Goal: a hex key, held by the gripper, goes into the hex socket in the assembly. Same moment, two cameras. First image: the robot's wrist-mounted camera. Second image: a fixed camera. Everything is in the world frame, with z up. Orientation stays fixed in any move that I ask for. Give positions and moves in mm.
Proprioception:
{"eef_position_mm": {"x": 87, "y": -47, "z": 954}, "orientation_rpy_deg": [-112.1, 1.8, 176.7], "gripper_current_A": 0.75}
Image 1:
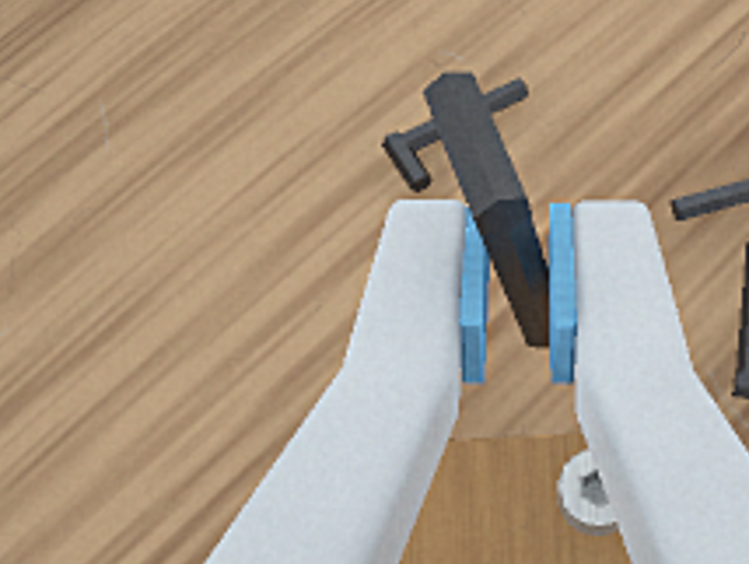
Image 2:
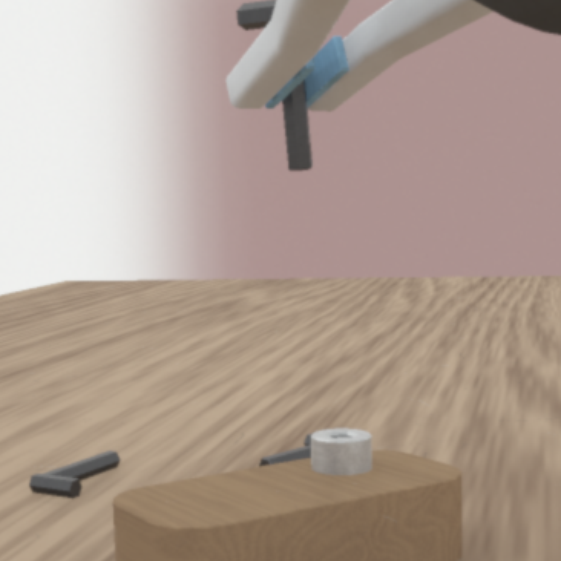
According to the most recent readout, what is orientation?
[-112.1, 1.8, 176.7]
